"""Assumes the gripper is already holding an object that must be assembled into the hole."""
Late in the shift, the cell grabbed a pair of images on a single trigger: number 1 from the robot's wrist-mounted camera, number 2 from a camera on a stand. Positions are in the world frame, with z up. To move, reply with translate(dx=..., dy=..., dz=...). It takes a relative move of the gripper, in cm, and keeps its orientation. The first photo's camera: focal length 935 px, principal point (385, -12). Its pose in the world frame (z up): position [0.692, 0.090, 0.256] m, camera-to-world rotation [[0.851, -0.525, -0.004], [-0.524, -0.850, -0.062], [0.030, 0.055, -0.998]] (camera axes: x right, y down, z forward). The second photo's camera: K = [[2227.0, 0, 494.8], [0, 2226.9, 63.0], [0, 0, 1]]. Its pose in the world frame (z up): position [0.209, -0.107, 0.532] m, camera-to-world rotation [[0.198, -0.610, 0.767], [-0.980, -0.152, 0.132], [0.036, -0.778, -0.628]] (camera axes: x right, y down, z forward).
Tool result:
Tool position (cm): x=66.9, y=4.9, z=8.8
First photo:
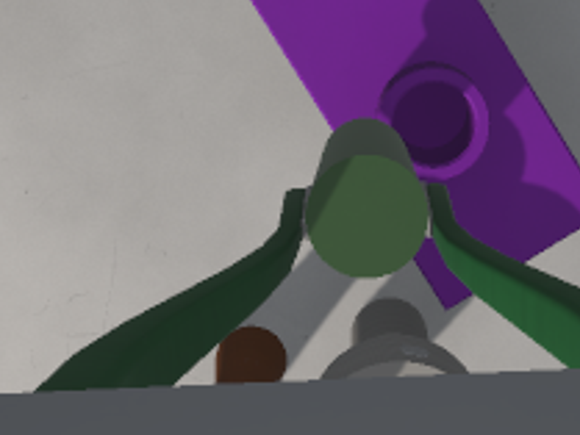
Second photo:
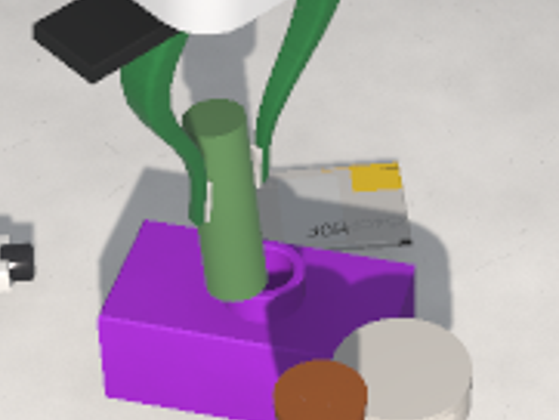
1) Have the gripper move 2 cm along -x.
translate(dx=-2.0, dy=0.0, dz=0.0)
